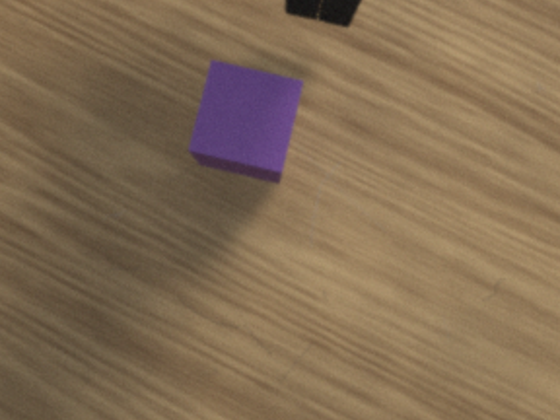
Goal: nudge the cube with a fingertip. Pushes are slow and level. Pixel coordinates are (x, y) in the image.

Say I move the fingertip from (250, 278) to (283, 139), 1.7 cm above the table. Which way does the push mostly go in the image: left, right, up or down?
up

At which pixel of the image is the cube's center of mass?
(247, 126)

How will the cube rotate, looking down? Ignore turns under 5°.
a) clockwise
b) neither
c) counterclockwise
c
